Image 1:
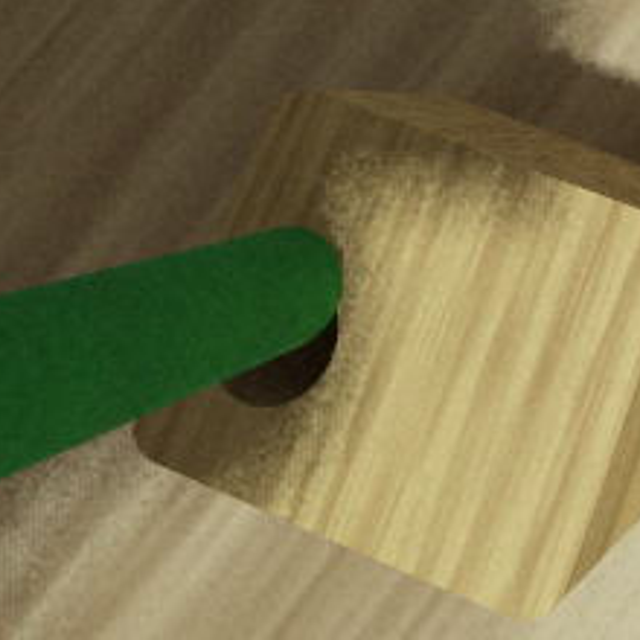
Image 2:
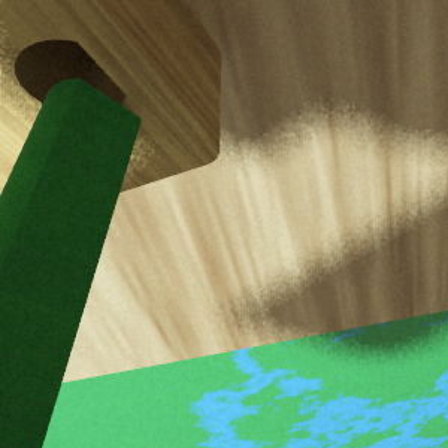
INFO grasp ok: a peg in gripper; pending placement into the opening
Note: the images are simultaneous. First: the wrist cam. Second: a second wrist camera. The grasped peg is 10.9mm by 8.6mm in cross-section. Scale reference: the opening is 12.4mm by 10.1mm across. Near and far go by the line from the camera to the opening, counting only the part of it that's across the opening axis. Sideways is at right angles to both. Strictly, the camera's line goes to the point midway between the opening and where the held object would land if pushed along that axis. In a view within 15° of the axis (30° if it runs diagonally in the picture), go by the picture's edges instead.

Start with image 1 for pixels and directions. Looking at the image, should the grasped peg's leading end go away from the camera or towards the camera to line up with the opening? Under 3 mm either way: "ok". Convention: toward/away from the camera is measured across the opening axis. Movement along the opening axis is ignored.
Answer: ok

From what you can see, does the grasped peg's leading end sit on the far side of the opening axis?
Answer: No

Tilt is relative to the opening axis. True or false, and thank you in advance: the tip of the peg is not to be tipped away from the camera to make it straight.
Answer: True

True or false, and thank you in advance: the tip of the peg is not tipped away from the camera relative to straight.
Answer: False

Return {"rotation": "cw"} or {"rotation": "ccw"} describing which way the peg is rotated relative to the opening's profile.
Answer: {"rotation": "ccw"}

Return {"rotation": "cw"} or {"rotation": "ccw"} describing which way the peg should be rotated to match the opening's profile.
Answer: {"rotation": "cw"}

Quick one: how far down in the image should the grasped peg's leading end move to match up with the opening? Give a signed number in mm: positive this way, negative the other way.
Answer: 3.7

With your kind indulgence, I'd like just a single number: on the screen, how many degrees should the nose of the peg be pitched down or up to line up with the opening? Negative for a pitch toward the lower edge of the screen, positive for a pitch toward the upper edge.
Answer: -3°

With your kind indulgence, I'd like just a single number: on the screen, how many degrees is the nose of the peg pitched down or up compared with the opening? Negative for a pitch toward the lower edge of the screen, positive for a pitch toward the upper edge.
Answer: +3°
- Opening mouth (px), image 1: (274, 333)
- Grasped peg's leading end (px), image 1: (283, 288)
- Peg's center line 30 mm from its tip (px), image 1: (64, 362)
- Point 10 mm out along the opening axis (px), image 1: (203, 354)
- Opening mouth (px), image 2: (74, 78)
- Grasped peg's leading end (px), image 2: (95, 109)
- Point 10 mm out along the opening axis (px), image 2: (62, 123)
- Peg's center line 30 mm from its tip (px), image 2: (31, 277)
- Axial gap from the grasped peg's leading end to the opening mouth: 1.8 mm
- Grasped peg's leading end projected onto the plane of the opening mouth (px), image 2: (97, 101)
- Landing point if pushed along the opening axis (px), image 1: (294, 285)

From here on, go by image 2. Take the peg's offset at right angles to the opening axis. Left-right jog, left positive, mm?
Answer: 3.1 mm

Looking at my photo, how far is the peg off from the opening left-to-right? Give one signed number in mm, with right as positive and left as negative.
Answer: +3.1 mm

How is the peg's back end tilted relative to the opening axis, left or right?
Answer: Left
